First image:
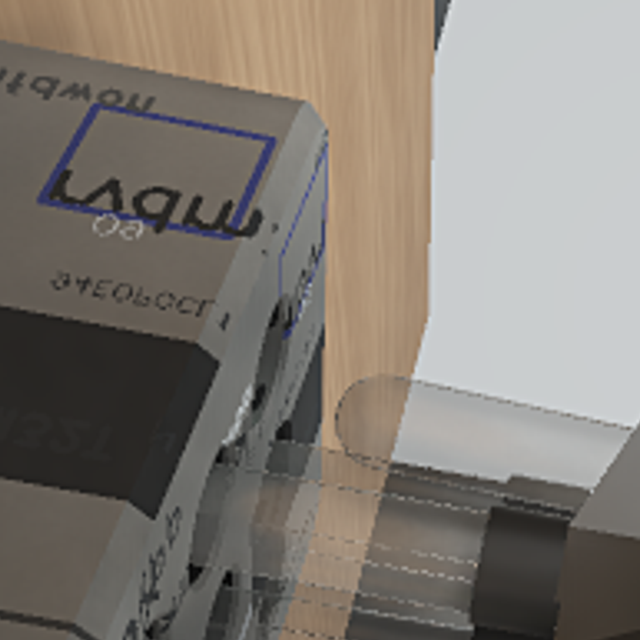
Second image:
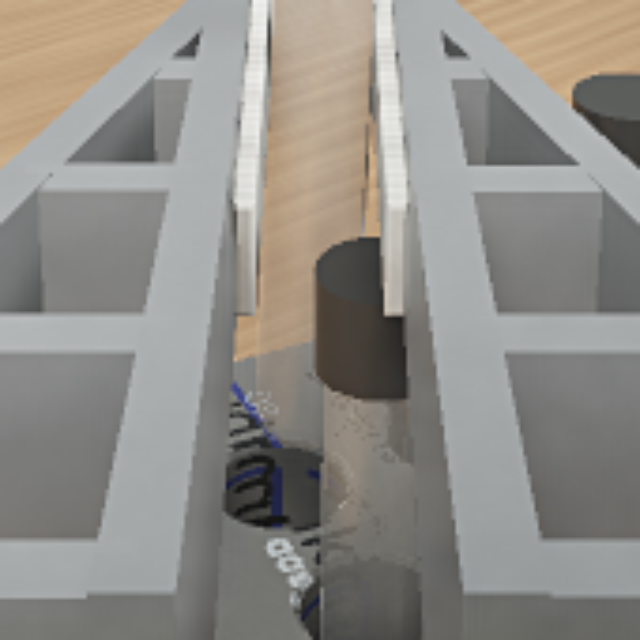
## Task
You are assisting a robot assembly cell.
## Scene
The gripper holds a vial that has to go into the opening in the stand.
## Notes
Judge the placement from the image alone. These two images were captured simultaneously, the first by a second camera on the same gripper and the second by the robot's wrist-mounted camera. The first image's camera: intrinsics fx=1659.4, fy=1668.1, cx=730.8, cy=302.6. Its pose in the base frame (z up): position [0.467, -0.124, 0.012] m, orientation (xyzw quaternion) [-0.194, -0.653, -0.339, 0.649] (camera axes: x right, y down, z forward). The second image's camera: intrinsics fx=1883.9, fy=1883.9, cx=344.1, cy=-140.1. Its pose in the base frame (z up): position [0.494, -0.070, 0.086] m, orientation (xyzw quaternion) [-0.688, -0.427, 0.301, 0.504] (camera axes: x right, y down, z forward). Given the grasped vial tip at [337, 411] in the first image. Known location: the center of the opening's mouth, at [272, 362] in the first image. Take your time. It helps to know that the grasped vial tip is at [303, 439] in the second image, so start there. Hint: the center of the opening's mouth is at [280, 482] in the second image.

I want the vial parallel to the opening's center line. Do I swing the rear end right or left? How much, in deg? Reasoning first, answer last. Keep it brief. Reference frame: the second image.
Leading end at [303, 439]
30 mm back along its center line: [319, 117]
If it were straight, that would be at [307, 116]
The difference has a component of 12.2 px right
At about 12.61 px/mm, that's 12.2 / 12.61 = 1.0 mm
Its rear end leans asin(1.0 / 30) = 2° that way, so its leading end points left
So: left, 2°
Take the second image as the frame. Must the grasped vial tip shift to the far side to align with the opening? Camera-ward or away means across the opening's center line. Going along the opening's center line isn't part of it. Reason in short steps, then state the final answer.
The second image: leading end at [303, 439], opening at [280, 482]
The first image: leading end at [337, 411], opening at [272, 362]
Let g be the gap along the axis, d the offset away from the second image's camera, and s the offset to the right in the second image
s ≈ 1.9 mm
In the second image it looks 3.4 mm out along the axis: 0.8 g + 0.59 d = 3.4
In the first image it looks 6.2 mm out along the axis: 0.98 g + 0.17 d + 0.07 s = 6.2
Solving: g = 6.8 mm, d = -3.4 mm
So: yes
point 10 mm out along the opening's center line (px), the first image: [384, 383]
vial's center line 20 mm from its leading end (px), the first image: [560, 460]
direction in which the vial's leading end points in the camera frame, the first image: [-0.97, -0.22, -0.08]
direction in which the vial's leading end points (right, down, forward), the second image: [-0.05, 0.95, 0.32]
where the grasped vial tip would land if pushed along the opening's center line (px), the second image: [302, 506]
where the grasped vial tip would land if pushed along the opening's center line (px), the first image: [260, 396]
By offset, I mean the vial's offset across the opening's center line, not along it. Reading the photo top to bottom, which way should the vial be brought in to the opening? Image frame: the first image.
Toward the top
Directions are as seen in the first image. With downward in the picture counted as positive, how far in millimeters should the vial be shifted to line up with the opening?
-3.1 mm
